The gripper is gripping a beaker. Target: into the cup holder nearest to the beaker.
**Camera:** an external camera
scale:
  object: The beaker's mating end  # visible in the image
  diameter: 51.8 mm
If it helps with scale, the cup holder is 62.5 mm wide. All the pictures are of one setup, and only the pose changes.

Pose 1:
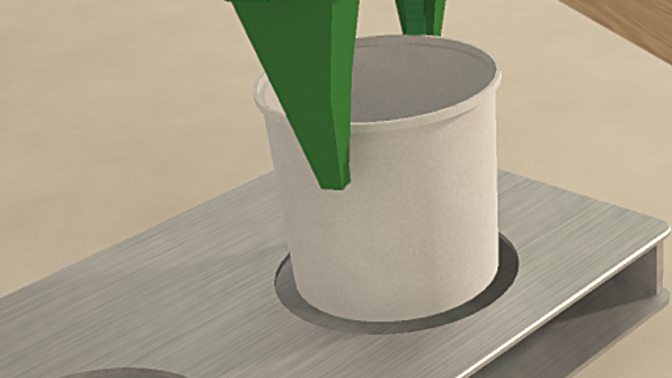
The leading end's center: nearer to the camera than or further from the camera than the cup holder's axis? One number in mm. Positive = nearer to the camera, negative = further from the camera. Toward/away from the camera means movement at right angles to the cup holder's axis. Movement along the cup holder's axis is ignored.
0.0

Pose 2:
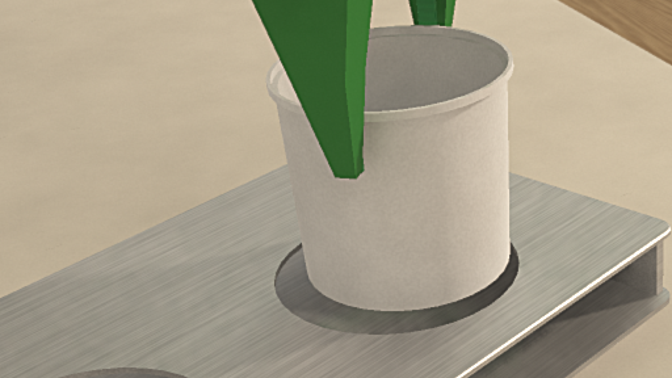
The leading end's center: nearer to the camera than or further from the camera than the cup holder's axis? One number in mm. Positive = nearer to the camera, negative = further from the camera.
-1.4
